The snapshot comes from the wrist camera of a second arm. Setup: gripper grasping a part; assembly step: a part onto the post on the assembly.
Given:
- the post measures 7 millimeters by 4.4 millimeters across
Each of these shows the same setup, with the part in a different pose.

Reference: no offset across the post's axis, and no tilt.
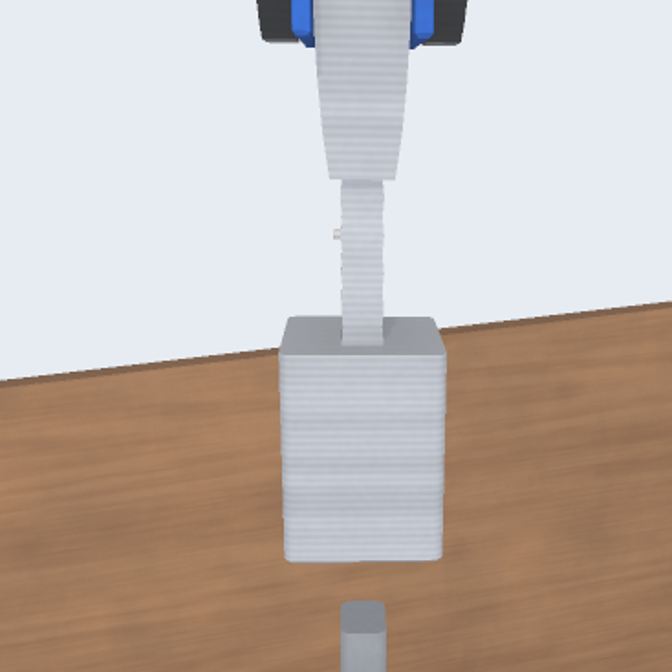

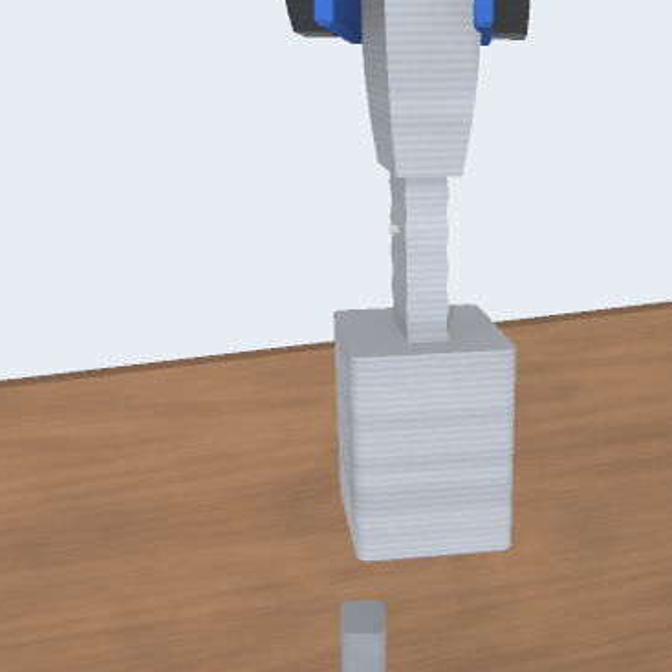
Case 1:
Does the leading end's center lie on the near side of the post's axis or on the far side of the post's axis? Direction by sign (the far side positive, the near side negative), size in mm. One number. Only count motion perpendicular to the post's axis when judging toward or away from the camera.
0.5

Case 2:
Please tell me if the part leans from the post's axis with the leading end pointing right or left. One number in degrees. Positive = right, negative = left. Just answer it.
1

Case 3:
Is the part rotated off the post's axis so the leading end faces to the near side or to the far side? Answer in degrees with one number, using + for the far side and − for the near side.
3

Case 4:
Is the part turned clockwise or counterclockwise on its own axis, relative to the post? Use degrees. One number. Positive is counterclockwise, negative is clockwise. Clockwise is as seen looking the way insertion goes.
6

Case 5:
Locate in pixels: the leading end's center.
(420, 519)

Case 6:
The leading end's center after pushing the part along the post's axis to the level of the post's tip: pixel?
(419, 614)

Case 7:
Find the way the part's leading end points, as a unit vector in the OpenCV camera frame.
[0.01, 0.93, 0.37]

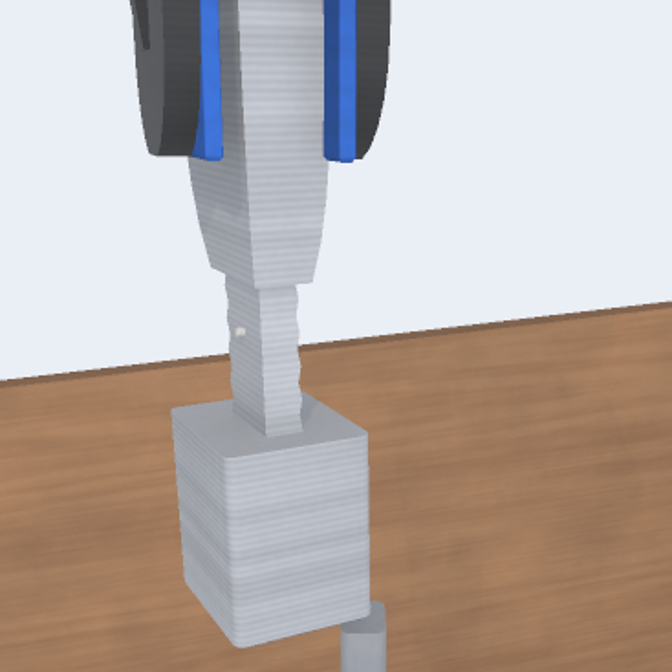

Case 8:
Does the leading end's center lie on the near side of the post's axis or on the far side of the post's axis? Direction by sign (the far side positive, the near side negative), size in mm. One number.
3.8

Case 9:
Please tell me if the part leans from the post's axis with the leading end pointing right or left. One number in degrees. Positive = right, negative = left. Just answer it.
1

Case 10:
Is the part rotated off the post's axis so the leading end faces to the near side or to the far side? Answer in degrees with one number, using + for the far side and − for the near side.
1

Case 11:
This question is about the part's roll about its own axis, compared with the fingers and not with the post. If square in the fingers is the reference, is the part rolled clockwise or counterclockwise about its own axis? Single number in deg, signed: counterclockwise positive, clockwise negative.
9

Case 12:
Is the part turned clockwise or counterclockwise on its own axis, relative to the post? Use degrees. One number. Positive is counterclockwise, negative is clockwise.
25

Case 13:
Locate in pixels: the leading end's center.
(275, 598)

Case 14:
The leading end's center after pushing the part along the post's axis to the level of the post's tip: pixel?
(275, 602)

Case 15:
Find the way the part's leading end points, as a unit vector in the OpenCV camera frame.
[-0.01, 0.94, 0.35]

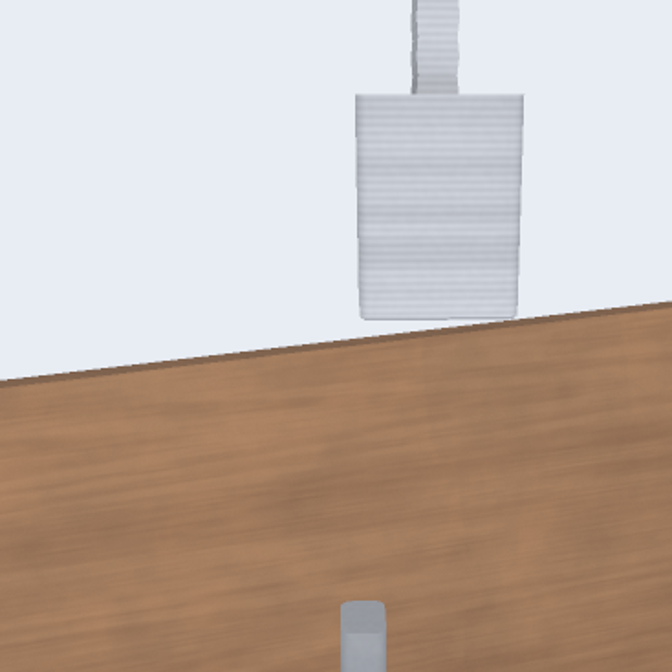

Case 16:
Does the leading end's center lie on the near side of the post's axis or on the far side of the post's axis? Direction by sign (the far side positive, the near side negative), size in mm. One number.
6.4

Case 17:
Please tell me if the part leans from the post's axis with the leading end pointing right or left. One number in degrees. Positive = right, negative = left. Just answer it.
1

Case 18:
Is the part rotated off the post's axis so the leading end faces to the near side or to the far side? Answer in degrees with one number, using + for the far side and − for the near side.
0

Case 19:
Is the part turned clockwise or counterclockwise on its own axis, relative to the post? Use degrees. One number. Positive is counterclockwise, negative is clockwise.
0

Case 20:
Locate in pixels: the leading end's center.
(432, 303)

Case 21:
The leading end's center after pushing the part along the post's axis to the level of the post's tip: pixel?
(427, 588)

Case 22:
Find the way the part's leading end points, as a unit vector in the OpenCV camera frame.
[0.00, 0.95, 0.33]

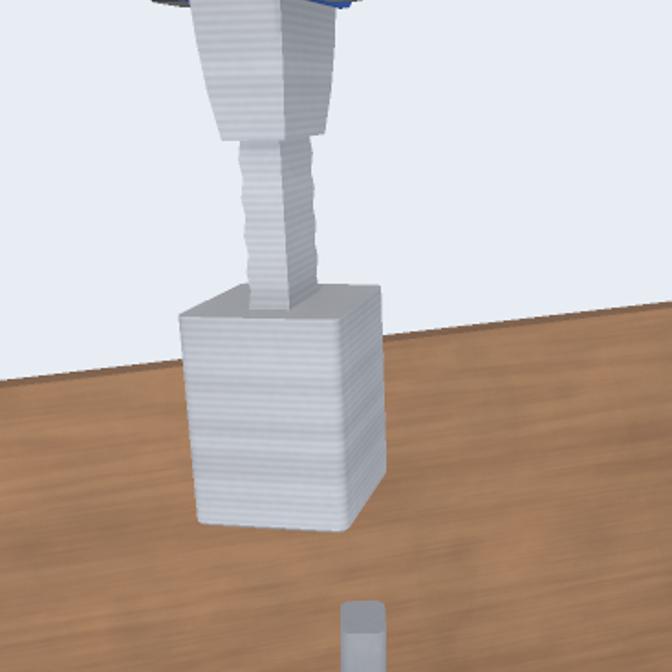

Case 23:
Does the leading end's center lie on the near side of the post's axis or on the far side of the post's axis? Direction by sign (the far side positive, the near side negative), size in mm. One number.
0.9

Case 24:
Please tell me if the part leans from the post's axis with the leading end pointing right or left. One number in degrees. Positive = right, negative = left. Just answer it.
2

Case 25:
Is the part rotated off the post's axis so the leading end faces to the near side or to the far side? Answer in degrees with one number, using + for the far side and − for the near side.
0

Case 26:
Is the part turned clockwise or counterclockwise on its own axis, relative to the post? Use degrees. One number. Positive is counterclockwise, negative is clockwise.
-15

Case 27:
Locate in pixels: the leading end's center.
(297, 496)

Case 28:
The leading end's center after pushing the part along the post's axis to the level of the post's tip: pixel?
(300, 614)

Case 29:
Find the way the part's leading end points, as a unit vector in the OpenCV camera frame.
[0.02, 0.94, 0.33]

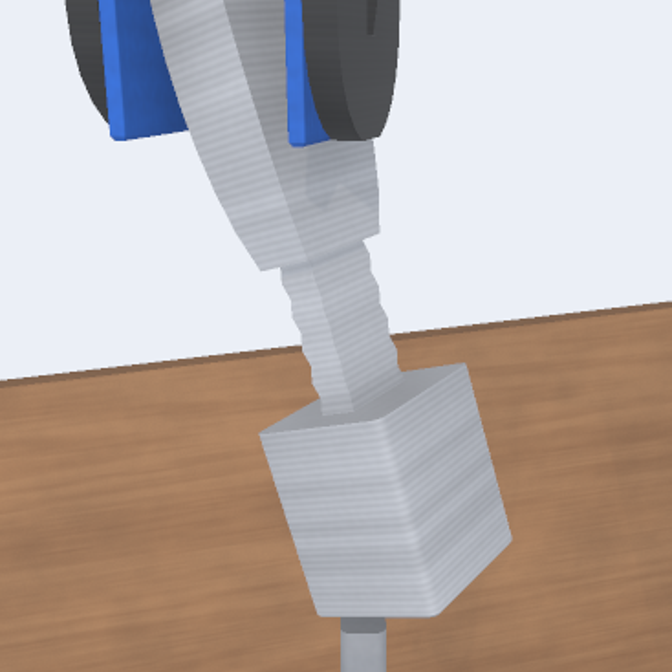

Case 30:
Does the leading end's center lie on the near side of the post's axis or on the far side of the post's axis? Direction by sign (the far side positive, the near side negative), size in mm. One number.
0.8

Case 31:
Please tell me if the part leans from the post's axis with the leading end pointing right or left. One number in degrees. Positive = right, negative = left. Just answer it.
16

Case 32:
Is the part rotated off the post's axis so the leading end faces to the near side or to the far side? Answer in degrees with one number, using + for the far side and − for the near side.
-3

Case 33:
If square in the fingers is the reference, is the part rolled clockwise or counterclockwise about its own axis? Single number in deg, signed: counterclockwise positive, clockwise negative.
-18

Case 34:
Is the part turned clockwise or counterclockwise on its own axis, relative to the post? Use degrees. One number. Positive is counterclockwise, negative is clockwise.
-34

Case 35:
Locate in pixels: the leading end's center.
(417, 578)

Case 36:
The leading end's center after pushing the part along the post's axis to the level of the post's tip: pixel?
(417, 613)

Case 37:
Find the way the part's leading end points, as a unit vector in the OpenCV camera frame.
[0.26, 0.93, 0.27]

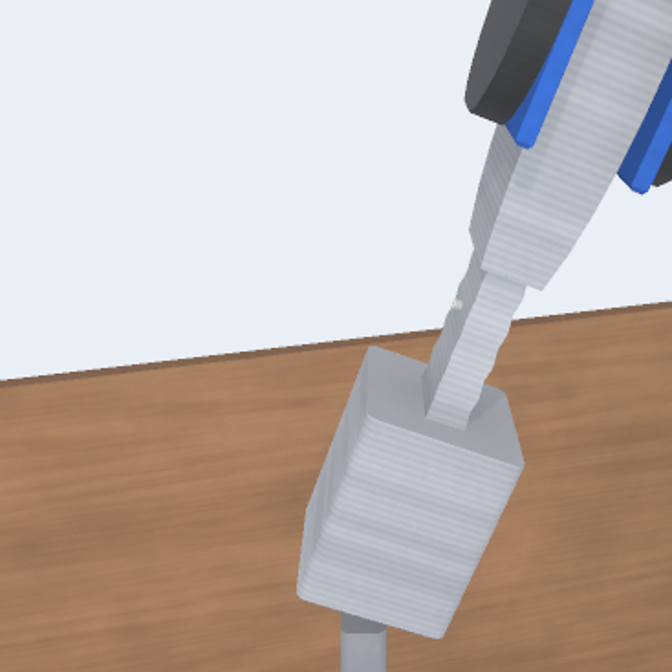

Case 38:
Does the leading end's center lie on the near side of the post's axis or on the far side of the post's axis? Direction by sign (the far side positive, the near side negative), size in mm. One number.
-1.2

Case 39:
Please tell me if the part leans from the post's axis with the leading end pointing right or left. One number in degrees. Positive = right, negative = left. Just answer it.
-20

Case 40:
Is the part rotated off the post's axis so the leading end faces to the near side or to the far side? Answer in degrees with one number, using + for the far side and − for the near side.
8

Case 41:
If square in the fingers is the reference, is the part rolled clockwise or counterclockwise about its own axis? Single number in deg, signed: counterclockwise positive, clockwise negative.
0

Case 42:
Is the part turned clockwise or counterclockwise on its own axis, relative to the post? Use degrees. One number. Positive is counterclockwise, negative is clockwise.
0

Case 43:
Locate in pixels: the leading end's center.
(370, 571)

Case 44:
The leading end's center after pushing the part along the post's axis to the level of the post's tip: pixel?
(370, 622)

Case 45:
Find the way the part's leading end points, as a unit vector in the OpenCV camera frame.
[-0.36, 0.84, 0.41]

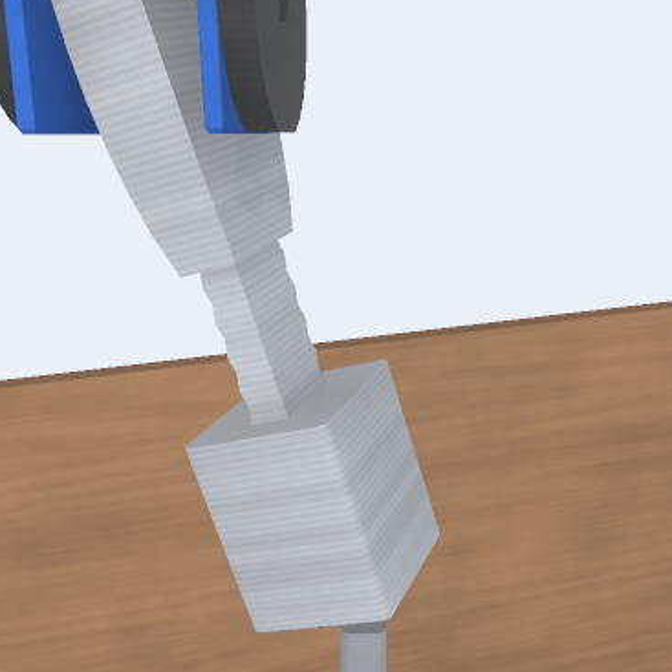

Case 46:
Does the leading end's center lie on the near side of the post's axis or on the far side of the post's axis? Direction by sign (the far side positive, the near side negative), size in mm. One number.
-1.1

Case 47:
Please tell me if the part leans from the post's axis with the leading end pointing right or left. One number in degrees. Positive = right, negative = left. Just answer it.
17

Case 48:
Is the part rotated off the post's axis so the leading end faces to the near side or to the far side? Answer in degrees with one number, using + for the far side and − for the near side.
1

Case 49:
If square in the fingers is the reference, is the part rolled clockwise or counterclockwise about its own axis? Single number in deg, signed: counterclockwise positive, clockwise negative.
-13

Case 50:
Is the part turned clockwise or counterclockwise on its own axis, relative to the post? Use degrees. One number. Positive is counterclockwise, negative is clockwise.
-21

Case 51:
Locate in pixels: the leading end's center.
(351, 582)

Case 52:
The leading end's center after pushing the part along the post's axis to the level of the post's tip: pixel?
(352, 622)

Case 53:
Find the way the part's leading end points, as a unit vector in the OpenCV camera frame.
[0.27, 0.90, 0.34]
